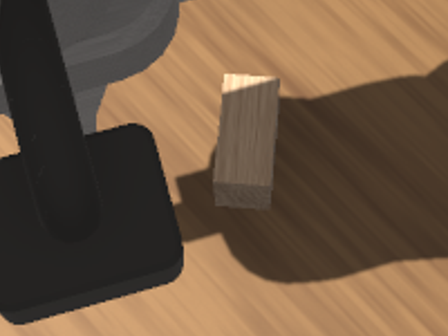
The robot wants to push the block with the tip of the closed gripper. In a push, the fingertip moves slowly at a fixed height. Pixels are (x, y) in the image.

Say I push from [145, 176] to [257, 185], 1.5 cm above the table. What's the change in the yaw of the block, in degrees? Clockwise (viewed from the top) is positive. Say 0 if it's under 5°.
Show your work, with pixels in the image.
In the image, it goes mostly right.
The center of mass is at [247, 142].
The push's line passes below the center of mass.
Pushing right, below the center of mass, turns it counterclockwise.
Answer: -52
